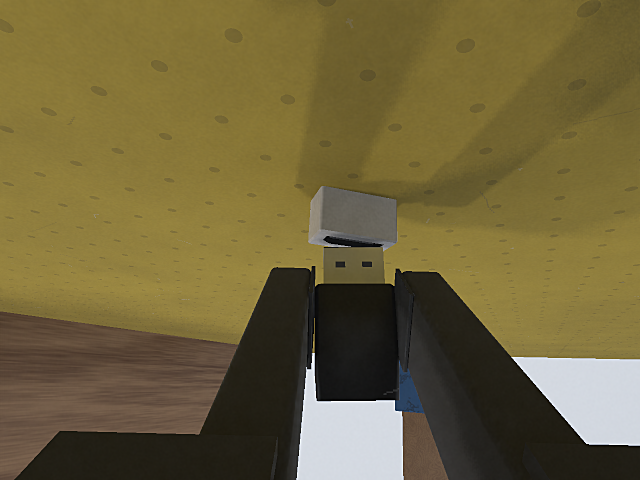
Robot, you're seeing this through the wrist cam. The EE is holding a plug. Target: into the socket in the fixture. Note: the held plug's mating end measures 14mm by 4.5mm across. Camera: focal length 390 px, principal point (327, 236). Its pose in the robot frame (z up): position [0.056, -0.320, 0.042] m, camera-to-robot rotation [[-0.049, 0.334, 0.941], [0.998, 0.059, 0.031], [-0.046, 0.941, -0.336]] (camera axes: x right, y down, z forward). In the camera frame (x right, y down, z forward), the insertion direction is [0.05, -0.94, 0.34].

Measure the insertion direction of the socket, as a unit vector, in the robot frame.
[0.00, 0.00, -1.00]
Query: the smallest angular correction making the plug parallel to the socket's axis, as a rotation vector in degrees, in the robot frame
[3, -1, 0]
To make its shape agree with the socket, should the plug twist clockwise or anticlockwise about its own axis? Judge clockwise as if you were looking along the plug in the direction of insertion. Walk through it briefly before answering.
Across its tip, its midline runs from (323, 249) to (381, 249)
Matched to the socket, that would run from (324, 247) to (379, 251)
So it's rolled about 17° anticlockwise
Answer: clockwise
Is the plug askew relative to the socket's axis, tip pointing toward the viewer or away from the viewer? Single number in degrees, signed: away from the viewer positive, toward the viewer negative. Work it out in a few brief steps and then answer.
If it were straight, the plug would be seen about 72° from end-on
It's seen about 73° from end-on
Its back end leans 73 - 72 = 1° away from the viewer, so its tip points toward the viewer
Answer: -1
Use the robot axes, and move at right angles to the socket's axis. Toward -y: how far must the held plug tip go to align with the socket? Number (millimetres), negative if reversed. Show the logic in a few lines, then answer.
Move to the right ≈ -0.1 mm, along [-0.10, 1.00, 0.00]
Move away from the viewer ≈ 0.0 mm, along [1.00, 0.10, 0.00]
y: -0.1 × 1.0 + 0.0 × 0.1 = -0.1 mm
Answer: 0.1
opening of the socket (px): (352, 243)
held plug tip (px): (352, 249)
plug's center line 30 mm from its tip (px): (356, 383)
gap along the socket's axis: 1.6 mm
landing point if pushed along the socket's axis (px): (352, 243)
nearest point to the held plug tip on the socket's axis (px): (351, 249)
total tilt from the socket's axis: 3°
